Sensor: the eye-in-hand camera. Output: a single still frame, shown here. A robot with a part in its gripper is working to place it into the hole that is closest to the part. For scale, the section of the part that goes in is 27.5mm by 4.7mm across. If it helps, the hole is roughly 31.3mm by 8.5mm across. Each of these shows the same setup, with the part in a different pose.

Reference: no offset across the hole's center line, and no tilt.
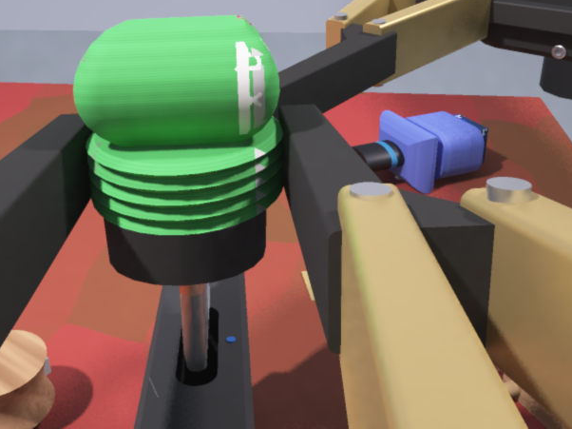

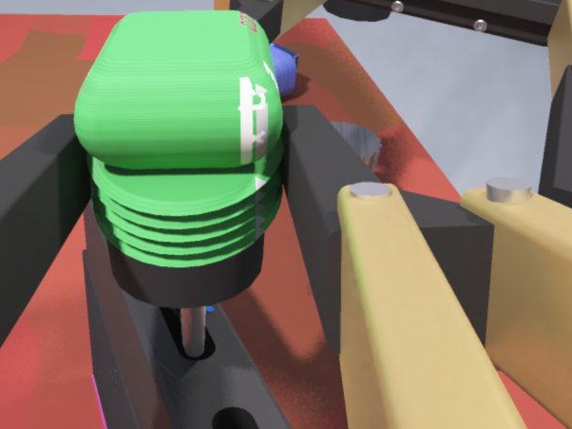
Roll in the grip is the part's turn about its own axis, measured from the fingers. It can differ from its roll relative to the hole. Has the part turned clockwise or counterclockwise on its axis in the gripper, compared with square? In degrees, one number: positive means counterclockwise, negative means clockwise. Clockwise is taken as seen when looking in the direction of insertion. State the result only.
0
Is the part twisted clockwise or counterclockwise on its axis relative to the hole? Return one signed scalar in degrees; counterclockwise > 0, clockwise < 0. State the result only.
-20
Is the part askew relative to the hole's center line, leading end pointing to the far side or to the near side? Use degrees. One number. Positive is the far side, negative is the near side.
3
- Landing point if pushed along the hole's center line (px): (196, 328)
